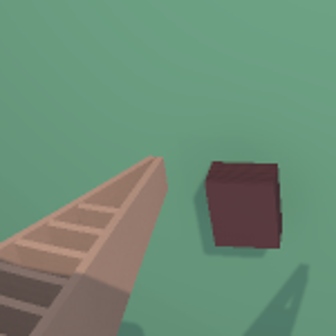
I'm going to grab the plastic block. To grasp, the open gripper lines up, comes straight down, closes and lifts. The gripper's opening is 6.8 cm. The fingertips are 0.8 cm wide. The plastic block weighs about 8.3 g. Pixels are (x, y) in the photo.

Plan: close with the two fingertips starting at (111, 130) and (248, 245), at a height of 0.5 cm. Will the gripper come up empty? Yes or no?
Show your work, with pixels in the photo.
Way in: clear.
The fingers overlap it by 0.8 cm from their tips.
They only catch its edge, so the first finger pushes it aside.
Answer: Yes
